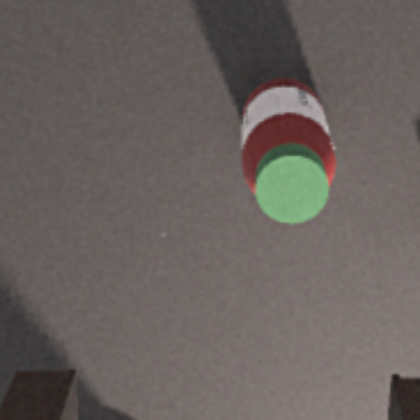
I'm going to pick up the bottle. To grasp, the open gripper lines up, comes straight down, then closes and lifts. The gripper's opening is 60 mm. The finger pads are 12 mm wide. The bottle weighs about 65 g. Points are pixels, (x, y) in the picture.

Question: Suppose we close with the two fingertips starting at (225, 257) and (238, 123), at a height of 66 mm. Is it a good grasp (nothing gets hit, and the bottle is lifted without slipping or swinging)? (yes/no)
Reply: no
